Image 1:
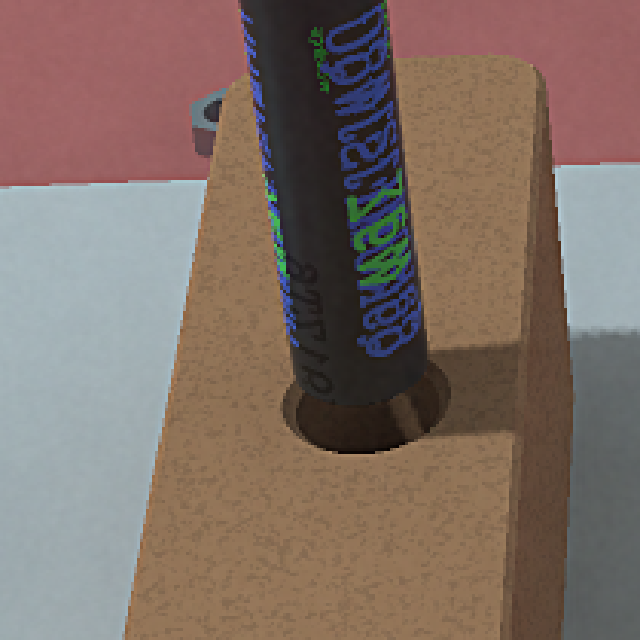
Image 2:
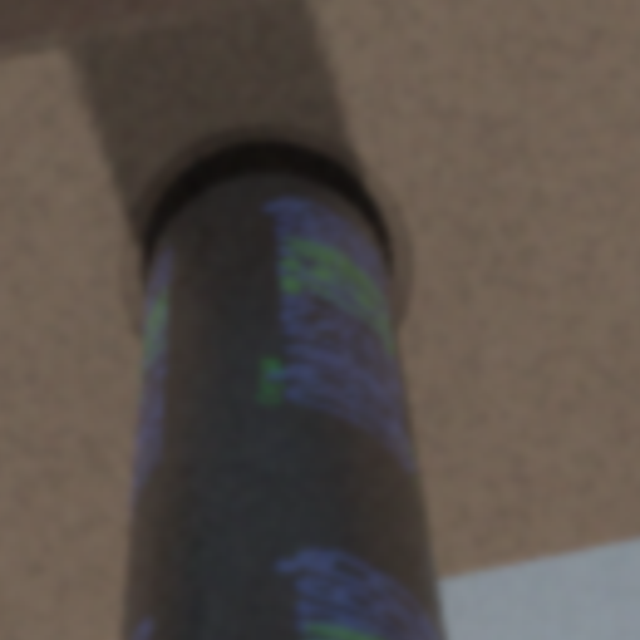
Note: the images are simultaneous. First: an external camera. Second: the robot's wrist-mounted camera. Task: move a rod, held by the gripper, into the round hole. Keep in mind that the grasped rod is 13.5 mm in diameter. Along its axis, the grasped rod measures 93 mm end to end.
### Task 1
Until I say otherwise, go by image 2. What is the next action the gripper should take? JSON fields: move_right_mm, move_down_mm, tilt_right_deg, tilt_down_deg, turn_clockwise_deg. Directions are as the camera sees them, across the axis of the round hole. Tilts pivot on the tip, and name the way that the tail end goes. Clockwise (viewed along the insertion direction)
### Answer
{"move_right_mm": 0.0, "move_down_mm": -0.1, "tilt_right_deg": 0, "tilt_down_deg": 0, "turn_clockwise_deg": 0}
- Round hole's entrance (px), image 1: (366, 399)
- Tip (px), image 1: (361, 370)
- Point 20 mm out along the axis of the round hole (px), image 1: (345, 238)
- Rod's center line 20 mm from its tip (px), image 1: (340, 207)
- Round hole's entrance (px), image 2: (266, 268)
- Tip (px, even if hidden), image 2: (268, 287)
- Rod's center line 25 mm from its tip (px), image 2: (273, 418)
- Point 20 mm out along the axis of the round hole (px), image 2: (270, 367)
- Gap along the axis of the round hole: 4 mm
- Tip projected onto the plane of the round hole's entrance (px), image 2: (267, 270)
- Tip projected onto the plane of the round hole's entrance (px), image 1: (365, 399)

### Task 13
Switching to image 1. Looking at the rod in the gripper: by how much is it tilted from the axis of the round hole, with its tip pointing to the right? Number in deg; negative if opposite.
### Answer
0
